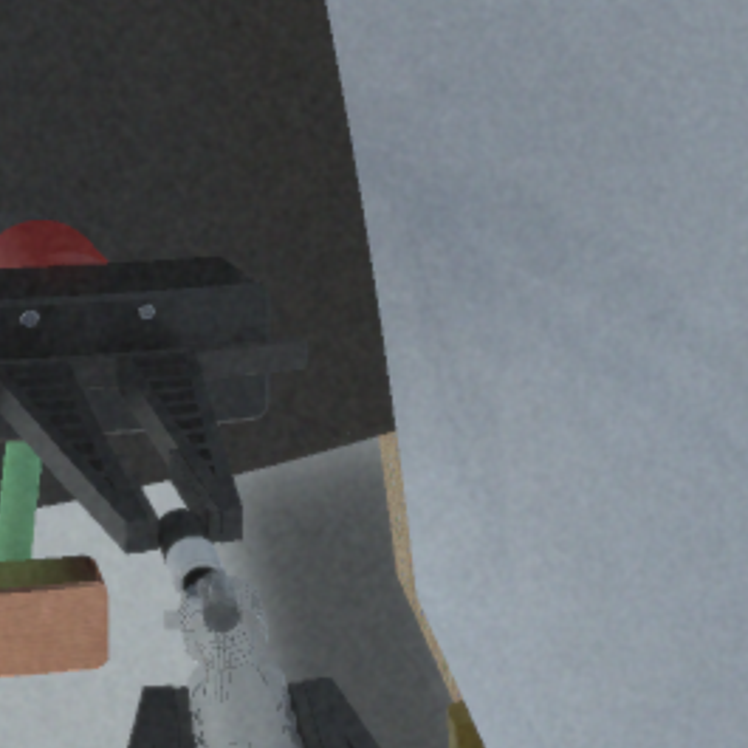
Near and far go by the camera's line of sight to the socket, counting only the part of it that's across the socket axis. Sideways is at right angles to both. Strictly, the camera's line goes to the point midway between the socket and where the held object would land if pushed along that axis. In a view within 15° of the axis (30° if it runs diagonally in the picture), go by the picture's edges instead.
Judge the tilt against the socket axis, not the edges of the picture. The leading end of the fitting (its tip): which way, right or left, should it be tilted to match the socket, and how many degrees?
Left, 7°

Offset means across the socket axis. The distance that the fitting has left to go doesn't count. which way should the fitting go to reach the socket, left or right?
left
